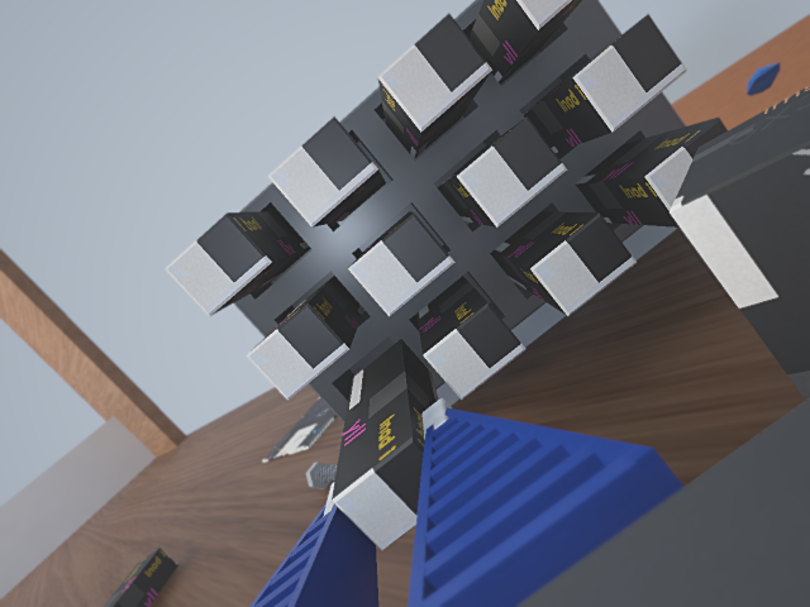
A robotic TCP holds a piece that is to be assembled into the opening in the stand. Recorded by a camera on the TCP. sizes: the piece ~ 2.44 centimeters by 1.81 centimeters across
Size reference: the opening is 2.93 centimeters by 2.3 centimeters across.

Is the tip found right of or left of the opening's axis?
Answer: Right
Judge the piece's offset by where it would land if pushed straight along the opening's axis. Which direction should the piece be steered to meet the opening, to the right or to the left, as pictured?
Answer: It should be steered to the left.
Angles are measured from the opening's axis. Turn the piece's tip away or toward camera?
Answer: away
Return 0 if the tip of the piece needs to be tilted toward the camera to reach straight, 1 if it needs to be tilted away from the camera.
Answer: 1
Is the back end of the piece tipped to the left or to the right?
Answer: right
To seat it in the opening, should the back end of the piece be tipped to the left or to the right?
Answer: left
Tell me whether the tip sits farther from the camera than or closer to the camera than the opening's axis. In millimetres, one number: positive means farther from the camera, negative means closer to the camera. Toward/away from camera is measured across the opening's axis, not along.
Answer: -4.8
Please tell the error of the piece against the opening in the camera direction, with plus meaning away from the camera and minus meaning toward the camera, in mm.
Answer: -4.8 mm
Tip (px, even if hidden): (392, 375)
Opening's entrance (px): (378, 381)
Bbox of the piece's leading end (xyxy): [354, 340, 428, 408]
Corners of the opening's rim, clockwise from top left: (331, 383), (388, 336), (426, 379), (369, 424)
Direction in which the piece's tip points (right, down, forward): [-0.04, -0.22, 0.97]
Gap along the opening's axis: 5.0 mm
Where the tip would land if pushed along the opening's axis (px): (392, 370)
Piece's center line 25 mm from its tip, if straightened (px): (390, 399)
